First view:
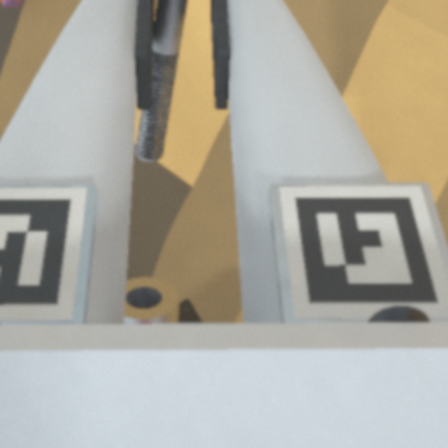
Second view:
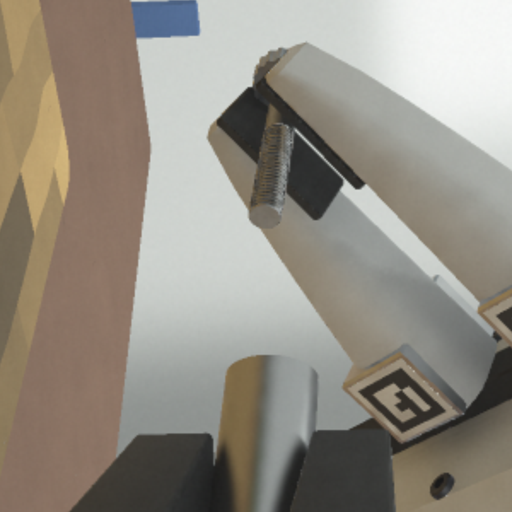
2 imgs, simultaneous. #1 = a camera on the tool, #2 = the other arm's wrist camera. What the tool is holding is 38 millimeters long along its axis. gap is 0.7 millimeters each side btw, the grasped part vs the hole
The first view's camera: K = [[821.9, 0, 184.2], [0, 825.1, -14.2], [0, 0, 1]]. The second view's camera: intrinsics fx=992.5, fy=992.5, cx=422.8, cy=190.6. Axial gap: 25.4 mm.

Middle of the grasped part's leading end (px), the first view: (148, 154)
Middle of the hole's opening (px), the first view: (143, 297)
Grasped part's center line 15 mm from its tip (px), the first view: (160, 76)
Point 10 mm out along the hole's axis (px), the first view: (143, 245)
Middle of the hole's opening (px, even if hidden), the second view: (272, 377)
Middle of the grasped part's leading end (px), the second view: (264, 217)
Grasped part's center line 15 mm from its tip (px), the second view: (275, 154)
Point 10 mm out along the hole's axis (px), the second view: (278, 313)
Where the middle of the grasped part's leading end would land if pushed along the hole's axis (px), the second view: (247, 371)
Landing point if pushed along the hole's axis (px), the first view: (149, 286)
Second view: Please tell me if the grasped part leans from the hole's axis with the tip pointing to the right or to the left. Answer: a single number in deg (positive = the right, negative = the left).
-2
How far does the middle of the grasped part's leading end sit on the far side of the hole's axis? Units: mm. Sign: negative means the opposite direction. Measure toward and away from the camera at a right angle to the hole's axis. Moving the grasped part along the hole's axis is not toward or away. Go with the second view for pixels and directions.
-1.1
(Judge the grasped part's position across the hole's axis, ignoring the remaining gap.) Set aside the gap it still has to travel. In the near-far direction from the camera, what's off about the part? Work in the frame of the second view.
It's too near the camera.
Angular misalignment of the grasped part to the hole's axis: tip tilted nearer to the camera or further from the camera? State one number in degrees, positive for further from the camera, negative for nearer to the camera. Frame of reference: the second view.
-11
